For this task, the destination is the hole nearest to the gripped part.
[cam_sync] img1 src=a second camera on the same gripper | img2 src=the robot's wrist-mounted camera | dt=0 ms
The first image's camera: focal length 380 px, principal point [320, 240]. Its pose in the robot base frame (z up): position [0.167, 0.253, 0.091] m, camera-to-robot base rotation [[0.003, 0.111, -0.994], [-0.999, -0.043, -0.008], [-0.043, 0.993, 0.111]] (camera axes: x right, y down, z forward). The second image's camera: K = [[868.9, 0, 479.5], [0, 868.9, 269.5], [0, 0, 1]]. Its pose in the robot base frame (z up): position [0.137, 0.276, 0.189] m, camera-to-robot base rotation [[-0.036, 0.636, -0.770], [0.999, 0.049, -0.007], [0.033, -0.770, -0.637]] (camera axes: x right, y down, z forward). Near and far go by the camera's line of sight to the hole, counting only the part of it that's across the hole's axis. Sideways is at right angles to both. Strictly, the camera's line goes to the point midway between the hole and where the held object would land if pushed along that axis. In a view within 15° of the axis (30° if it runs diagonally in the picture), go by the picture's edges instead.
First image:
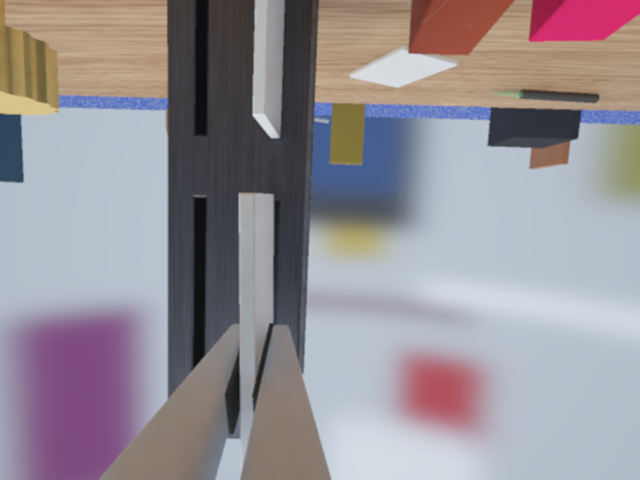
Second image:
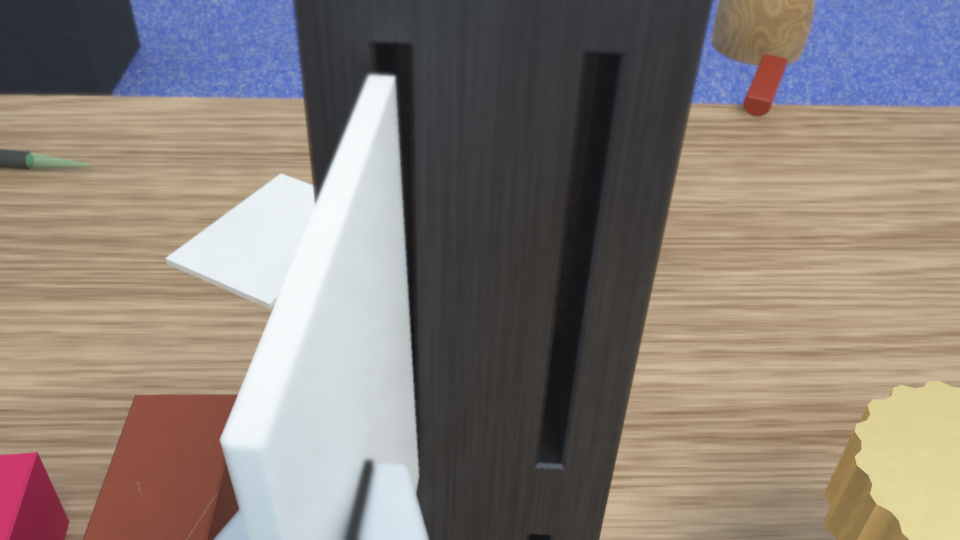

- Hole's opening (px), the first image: [269, 308]
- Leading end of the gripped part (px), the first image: [268, 302]
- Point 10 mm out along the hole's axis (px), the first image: [264, 319]
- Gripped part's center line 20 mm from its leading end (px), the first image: [261, 327]
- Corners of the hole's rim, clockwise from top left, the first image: [266, 199], [278, 200], [271, 409], [260, 409]
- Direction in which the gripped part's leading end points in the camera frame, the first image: [-0.06, -0.11, 0.99]
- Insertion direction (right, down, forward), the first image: [0.00, -0.11, 0.99]
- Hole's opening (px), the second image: [399, 292]
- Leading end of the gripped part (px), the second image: [398, 312]
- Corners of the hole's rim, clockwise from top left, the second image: [373, 45], [408, 47], [416, 459], [393, 458]
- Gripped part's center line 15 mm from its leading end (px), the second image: [375, 409]
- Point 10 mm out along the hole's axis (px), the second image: [389, 353]
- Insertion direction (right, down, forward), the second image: [0.04, -0.64, 0.77]
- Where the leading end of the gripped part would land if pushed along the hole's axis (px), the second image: [400, 305]
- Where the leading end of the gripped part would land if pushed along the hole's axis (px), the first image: [269, 301]

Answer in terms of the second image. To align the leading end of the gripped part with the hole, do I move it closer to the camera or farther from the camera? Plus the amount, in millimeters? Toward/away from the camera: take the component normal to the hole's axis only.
1.9 mm closer

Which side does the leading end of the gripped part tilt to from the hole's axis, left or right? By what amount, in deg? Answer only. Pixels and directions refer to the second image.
3° right

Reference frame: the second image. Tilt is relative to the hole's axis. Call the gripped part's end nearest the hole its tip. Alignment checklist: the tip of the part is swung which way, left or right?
right

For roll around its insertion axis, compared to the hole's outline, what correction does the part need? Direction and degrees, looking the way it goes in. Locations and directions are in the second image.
Clockwise 2°

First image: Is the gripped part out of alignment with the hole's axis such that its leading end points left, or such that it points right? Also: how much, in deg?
3° left

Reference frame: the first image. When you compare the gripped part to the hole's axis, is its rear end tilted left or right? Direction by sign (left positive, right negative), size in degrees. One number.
-3

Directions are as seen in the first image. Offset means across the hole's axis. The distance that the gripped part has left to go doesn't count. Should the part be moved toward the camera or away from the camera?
away from the camera
